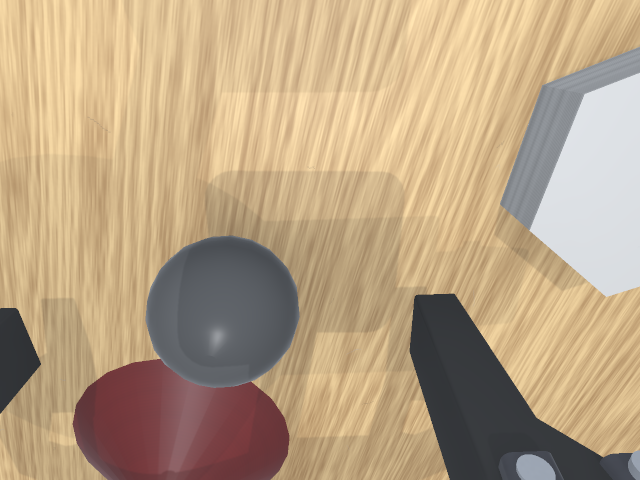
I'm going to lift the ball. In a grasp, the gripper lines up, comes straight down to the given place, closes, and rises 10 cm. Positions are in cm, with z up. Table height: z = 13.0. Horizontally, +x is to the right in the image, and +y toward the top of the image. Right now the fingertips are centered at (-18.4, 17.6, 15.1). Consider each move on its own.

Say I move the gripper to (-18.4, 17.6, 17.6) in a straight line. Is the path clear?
Yes.

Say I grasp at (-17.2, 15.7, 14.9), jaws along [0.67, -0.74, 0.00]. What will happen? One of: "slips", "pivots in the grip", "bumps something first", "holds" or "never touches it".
holds

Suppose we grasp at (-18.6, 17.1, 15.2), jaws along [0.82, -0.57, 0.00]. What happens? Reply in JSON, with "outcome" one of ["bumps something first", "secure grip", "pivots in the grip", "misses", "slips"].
{"outcome": "secure grip"}
